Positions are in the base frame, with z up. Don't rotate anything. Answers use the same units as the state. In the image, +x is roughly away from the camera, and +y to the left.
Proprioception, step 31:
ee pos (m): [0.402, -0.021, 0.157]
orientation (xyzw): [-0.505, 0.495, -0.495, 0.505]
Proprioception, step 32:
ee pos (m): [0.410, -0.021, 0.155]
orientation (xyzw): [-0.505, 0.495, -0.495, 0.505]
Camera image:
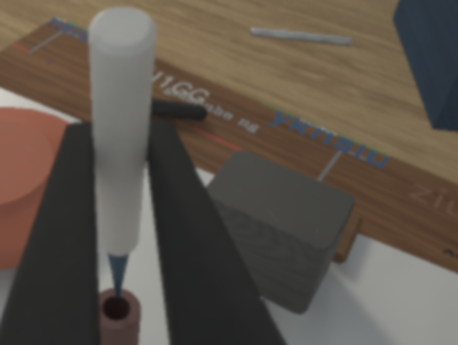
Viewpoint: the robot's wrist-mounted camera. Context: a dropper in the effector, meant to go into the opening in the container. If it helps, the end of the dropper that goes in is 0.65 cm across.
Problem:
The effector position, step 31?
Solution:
[0.402, -0.021, 0.157]
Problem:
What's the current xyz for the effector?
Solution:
[0.410, -0.021, 0.155]
